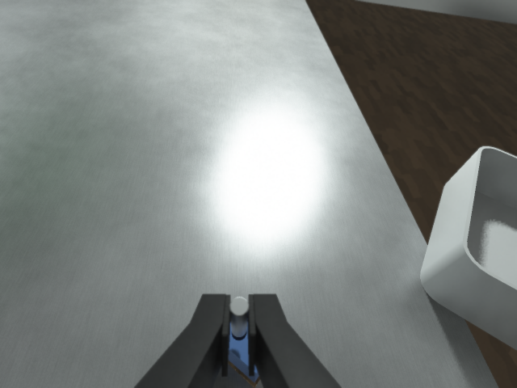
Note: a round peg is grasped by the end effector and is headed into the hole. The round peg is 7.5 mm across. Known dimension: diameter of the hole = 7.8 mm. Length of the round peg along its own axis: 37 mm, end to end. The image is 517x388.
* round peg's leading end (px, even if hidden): [239, 328]
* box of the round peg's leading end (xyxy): [232, 321, 245, 336]
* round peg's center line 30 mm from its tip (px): [239, 311]
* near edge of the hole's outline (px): [238, 340]
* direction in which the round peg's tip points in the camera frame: [-0.06, 0.61, 0.79]
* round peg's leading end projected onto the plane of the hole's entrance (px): [238, 334]
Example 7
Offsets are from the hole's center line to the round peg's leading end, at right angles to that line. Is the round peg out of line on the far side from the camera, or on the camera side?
On the camera side, 0.9 mm.
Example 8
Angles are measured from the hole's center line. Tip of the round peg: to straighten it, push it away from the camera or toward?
Toward
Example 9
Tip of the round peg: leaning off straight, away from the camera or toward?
Away
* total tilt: 6.0°
